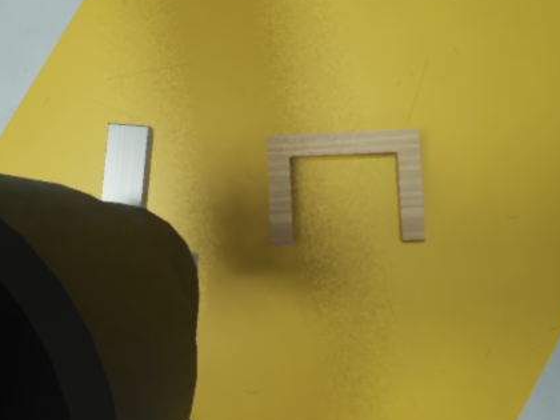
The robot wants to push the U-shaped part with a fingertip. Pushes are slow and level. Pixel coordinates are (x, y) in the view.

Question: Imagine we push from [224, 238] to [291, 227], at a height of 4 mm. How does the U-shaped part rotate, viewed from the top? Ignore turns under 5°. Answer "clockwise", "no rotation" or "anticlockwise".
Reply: anticlockwise
